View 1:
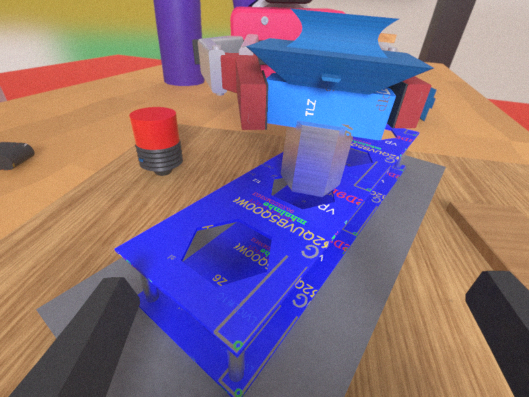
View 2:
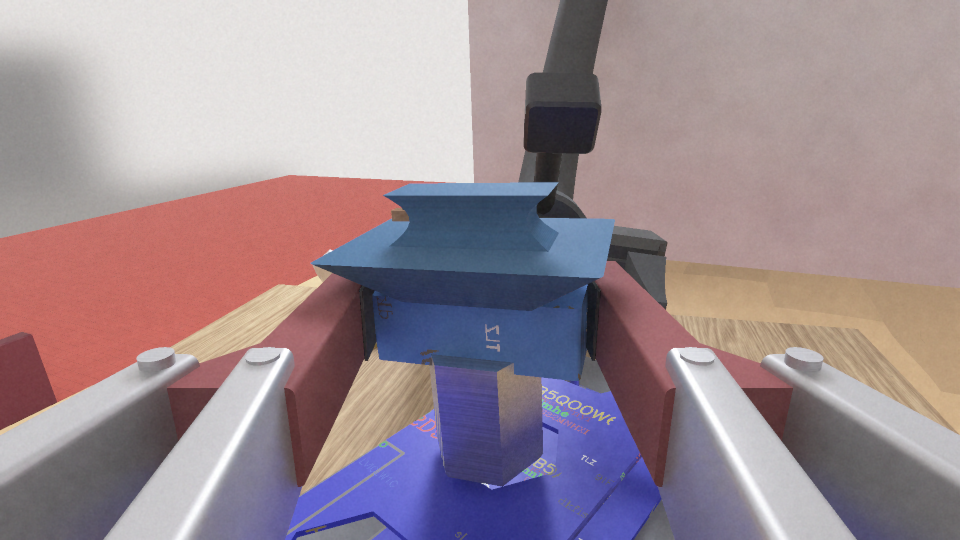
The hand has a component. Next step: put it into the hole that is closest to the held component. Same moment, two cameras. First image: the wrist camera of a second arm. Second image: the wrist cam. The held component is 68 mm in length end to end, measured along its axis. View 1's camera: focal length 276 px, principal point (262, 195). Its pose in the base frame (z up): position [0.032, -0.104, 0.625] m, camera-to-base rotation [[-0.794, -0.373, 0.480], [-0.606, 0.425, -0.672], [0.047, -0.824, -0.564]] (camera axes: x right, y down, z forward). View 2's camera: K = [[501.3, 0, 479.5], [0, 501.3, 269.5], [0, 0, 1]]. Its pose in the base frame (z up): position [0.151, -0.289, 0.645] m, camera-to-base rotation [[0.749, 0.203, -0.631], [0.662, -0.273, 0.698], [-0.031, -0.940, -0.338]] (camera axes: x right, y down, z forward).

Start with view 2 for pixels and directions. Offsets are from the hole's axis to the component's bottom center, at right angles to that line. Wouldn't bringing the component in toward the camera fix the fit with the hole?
No

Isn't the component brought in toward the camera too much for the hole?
Yes

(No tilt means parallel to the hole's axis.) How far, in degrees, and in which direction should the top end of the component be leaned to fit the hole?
2° to the right

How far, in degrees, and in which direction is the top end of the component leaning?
2° to the left

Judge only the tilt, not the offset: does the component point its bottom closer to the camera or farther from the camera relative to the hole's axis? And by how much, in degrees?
0°
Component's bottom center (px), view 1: (309, 181)
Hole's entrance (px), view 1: (302, 188)
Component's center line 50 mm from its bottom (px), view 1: (332, 69)
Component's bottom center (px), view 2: (488, 449)
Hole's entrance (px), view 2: (502, 443)
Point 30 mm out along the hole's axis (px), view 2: (500, 343)
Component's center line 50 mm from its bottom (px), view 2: (476, 267)
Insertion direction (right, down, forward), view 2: [0.03, 0.94, 0.34]
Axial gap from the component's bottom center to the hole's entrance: 1.6 mm
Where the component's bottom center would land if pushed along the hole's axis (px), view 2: (488, 454)
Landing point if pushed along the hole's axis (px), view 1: (308, 184)

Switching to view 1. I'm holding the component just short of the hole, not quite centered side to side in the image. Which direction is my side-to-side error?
Rightward.
